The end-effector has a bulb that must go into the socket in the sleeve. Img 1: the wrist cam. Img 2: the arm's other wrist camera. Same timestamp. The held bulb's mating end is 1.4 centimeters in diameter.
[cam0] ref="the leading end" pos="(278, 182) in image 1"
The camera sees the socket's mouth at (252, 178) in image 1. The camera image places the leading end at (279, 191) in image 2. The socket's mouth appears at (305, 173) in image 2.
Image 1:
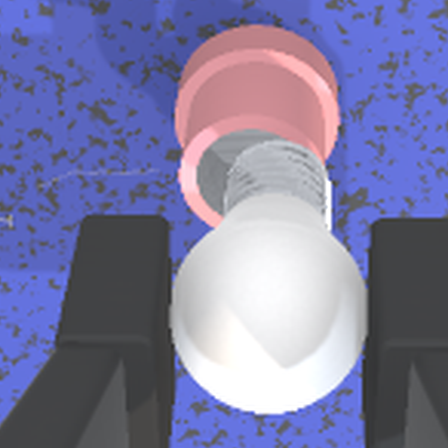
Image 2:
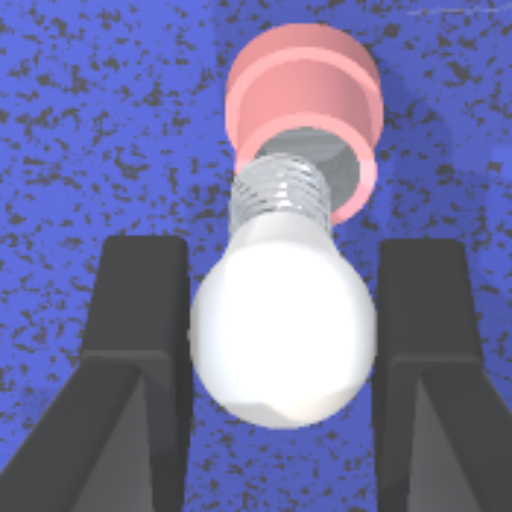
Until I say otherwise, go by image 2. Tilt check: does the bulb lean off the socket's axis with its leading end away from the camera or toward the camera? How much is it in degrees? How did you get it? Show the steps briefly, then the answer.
If it were straight, the bulb would be seen about 35° from end-on
It's seen about 36° from end-on
Its rear end leans 36 - 35 = 1° away from the camera, so its leading end points toward the camera
Final answer: toward, 1 degree
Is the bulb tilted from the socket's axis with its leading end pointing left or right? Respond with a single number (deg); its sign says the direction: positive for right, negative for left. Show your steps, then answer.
Leading end at (279, 191)
30 mm back along its center line: (283, 338)
If it were straight, that would be at (278, 333)
The difference has a component of 4.2 px right
At about 8.28 px/mm, that's 4.2 / 8.28 = 0.5 mm
Its rear end leans asin(0.5 / 30) = 1° that way, so its leading end points left
Final answer: -1
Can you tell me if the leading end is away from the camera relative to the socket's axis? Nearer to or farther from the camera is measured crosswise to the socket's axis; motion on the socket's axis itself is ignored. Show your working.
Image 2: leading end at (279, 191), socket at (305, 173)
Image 1: leading end at (278, 182), socket at (252, 178)
Let g be the gap along the axis, d the offset away from image 2's camera, and s the offset to the right in image 2
s ≈ -3.7 mm
In image 2 it looks 2.4 mm out along the axis: 0.56 g + 0.83 d + 0.01 s = 2.4
In image 1 it looks 0.3 mm out along the axis: 0.54 g - 0.84 d + 0.07 s = 0.3
Solving: g = 2.7 mm, d = 1.1 mm
Final answer: yes
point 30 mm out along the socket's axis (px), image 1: (242, 315)
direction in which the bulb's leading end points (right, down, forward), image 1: [0.05, -0.51, 0.86]
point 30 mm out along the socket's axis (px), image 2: (308, 311)
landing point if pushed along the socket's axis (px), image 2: (279, 180)
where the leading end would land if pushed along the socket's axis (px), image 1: (279, 171)
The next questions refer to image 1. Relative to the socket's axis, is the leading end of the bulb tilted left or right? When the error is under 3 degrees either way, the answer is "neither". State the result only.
neither
